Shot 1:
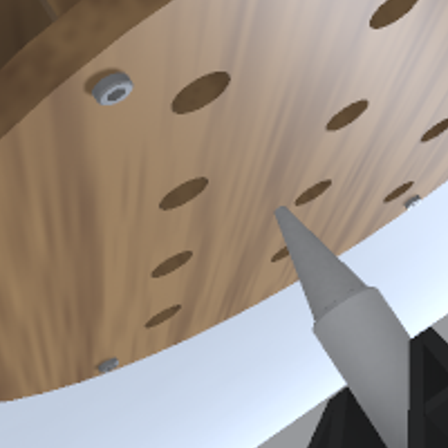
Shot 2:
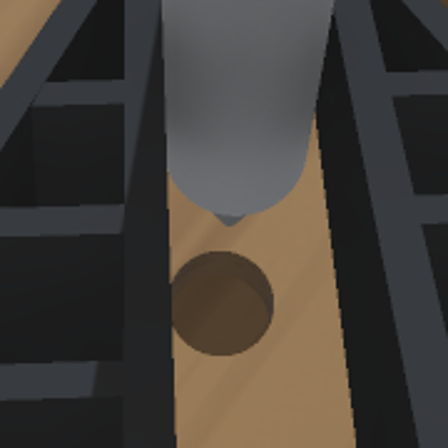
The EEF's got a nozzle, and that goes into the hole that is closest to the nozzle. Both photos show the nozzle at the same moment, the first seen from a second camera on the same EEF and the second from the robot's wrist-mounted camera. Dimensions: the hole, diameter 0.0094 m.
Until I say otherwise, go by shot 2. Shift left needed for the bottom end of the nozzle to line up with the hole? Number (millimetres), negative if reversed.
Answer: -0.2
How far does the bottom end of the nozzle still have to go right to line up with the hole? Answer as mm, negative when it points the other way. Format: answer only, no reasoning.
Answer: 0.2
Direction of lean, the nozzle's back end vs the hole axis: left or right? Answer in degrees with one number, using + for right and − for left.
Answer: -1
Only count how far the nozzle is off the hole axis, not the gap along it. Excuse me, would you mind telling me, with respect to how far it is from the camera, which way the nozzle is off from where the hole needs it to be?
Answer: Too far from the camera
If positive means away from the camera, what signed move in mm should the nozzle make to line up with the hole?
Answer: -0.9 mm
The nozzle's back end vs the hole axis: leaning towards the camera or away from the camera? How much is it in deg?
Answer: 3° towards
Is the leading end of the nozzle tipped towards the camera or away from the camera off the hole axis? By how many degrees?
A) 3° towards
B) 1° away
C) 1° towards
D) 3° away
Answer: D
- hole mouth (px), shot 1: (201, 93)
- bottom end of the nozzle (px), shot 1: (279, 209)
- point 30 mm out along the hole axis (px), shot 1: (316, 270)
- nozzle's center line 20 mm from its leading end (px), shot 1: (358, 329)
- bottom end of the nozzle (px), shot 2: (229, 215)
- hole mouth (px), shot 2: (220, 302)
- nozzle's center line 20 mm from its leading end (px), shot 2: (236, 131)
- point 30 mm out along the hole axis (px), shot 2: (235, 181)
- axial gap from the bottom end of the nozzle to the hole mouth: 19.9 mm
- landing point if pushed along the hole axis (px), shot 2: (220, 293)
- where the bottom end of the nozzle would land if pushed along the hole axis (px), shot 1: (204, 93)
